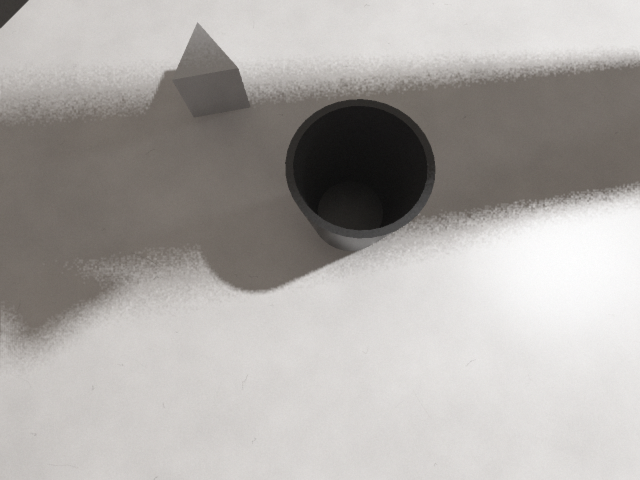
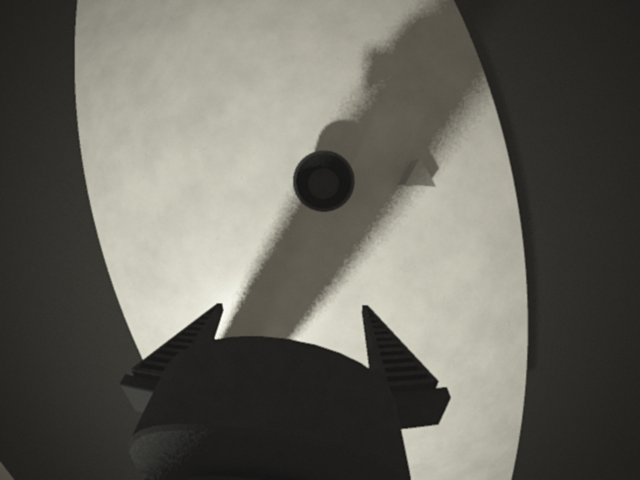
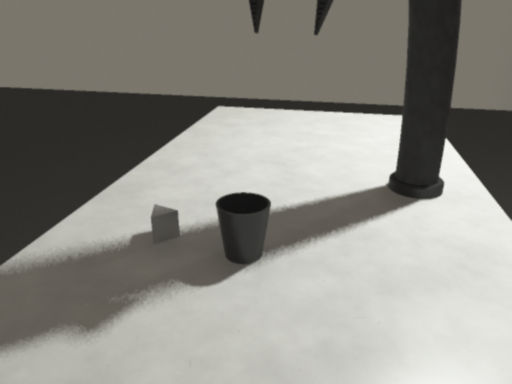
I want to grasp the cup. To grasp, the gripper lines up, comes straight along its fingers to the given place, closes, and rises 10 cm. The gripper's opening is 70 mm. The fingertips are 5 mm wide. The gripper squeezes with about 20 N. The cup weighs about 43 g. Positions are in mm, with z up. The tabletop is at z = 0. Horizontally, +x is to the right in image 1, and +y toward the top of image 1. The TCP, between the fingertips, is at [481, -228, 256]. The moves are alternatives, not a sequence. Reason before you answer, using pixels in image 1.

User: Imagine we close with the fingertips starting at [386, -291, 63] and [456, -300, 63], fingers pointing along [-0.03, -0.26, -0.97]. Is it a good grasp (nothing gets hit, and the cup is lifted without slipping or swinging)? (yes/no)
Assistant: Open fingertips: [291, 234] and [450, 253]
Their height above the table: 63 mm
Way in: clear.
The fingers overlap it by 8 mm from their tips.
They only catch its edge, so the first finger pushes it aside.
Answer: no

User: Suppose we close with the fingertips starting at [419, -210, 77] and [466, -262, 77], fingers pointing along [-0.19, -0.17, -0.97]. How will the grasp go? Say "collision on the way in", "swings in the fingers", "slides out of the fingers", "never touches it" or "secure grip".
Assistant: Open fingertips: [364, 54] and [476, 160]
Their height above the table: 77 mm
Way in: clear.
Between the pads: nothing. They close 7 mm short of it.
Answer: never touches it
